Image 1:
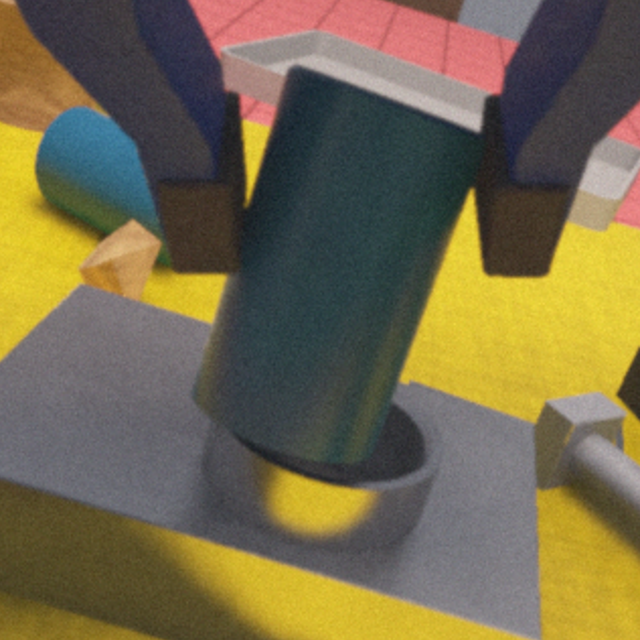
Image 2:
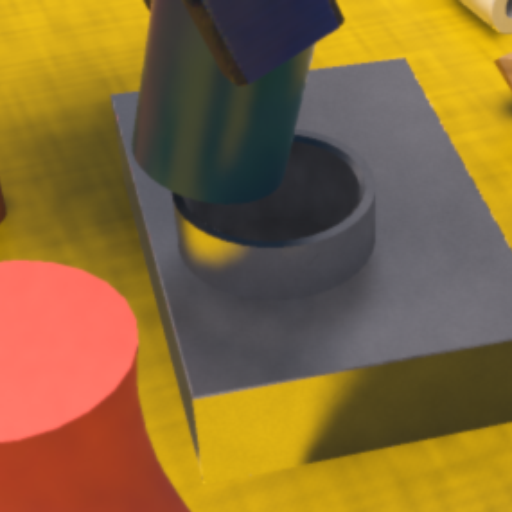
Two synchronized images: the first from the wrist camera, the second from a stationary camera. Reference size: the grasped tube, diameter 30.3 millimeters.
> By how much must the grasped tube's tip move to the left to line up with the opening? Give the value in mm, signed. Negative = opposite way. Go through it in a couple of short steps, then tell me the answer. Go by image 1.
Tip at (284, 419), opening at (332, 417)
Gap along the axis ≈ 3.7 mm
Pushed straight in, it lands at (278, 438)
Its miss has a component of 45.5 px to the left
Scale that way ≈ 6.01 px/mm
Offset = 45.5 / 6.01 = 7.6 mm
=> -7.6
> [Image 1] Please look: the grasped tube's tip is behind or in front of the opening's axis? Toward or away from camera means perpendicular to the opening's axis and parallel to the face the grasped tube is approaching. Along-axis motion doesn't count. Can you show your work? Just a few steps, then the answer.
Image 1: tip at (284, 419), opening at (332, 417)
Image 2: tip at (209, 156), opening at (274, 184)
Let g be the gap along the axis, d the offset away from image 1's camera, and s the offset to the right in image 1
s ≈ -7.6 mm
In image 1 it looks -2.4 mm out along the axis: 0.86 g + 0.5 d + 0.01 s = -2.4
In image 2 it looks -12.4 mm across the axis (right is positive): 0.97 d + 0.23 s = -12.4
Solving: g = 3.7 mm, d = -11.0 mm
=> in front
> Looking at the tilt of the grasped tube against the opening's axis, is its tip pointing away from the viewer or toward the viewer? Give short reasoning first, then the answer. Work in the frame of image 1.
If it were straight, the grasped tube would be seen about 59° from end-on
It's seen about 72° from end-on
Its rear end leans 72 - 59 = 13° away from the viewer, so its tip points toward the viewer
=> toward
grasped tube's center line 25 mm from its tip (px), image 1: (334, 269)
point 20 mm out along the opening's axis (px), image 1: (362, 313)
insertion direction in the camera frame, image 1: [-0.26, 0.79, 0.55]
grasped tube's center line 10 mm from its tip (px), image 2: (217, 114)
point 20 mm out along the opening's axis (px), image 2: (268, 97)
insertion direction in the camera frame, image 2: [-0.05, 0.69, 0.72]
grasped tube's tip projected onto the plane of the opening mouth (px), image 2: (210, 172)
